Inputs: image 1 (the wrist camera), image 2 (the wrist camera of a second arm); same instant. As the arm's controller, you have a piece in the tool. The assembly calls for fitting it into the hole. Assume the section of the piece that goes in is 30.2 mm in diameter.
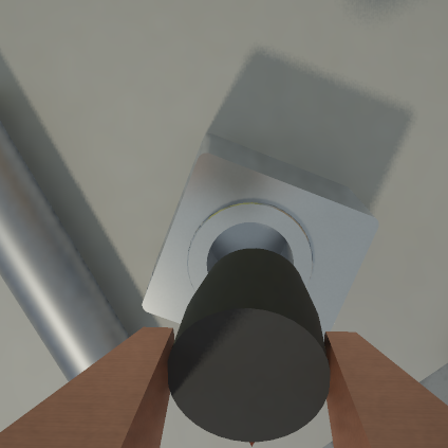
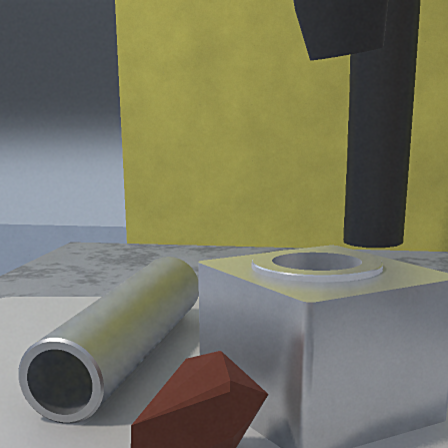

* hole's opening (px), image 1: (250, 264)
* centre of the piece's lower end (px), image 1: (254, 292)
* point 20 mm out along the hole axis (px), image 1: (252, 285)
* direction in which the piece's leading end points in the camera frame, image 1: [0.06, -0.38, 0.92]
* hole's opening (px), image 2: (316, 260)
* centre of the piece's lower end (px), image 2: (346, 53)
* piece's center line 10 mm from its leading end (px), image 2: (343, 20)
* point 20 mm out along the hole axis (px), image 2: (318, 201)
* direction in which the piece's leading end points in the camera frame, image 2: [0.17, 0.90, 0.39]
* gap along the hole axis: 66.4 mm
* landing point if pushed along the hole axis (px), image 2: (336, 252)
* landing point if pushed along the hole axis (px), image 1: (245, 219)
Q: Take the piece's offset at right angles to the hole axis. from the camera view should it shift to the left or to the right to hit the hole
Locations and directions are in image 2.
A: to the left
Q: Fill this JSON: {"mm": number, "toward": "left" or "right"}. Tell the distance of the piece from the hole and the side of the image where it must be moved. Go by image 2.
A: {"mm": 6.9, "toward": "left"}
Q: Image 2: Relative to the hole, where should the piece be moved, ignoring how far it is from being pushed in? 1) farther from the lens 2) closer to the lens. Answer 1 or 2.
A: 2
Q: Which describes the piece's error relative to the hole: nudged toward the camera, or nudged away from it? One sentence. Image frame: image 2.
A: It's nudged away from the camera.
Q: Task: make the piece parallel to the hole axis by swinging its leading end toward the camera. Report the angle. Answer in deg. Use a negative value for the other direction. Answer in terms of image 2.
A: 6
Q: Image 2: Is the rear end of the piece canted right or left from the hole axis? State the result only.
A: left
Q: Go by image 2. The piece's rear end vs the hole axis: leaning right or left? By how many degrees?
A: 9° left
